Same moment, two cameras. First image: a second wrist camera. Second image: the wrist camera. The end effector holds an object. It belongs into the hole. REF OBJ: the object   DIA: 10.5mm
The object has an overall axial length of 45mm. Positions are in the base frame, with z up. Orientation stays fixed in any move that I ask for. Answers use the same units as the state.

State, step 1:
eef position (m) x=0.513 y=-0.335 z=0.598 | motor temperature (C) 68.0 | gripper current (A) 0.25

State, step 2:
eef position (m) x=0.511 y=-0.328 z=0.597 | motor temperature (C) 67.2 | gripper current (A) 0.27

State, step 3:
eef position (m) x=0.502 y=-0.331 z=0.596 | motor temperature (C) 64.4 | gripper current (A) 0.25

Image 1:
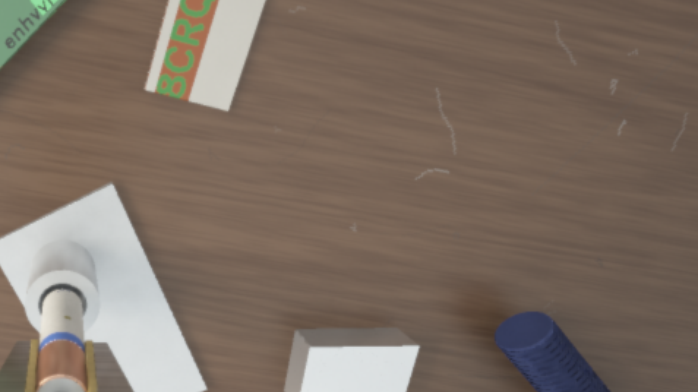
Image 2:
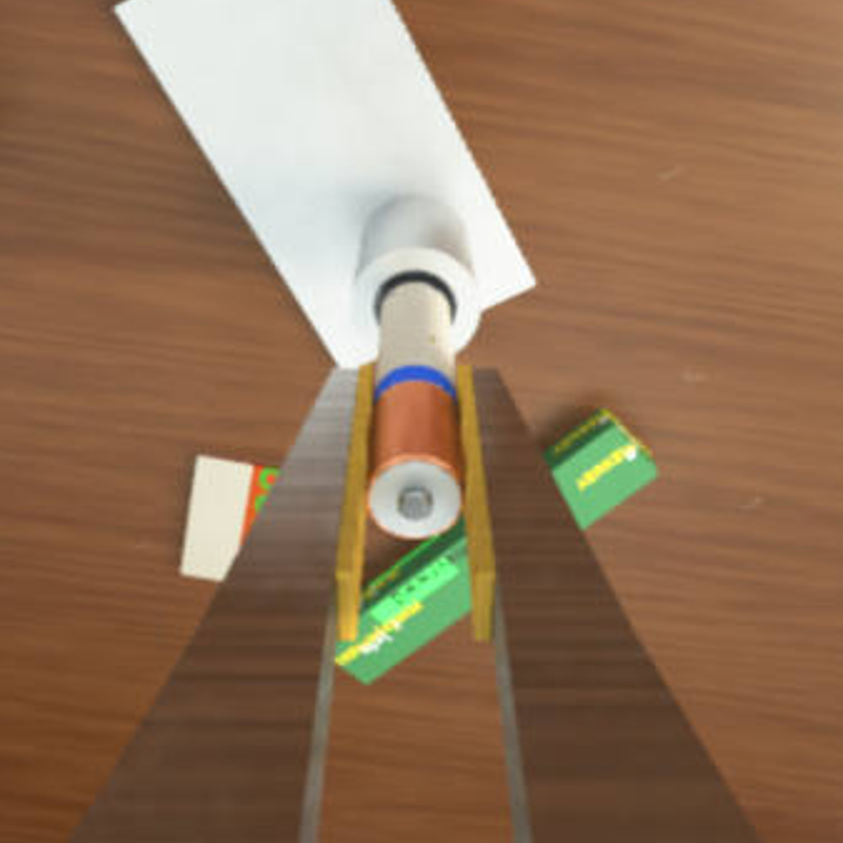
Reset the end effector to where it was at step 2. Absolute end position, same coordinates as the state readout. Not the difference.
x=0.511 y=-0.328 z=0.597
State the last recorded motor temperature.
64.4 C
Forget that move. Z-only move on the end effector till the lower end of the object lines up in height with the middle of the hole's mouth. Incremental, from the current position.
x=0.000 y=0.000 z=-0.001
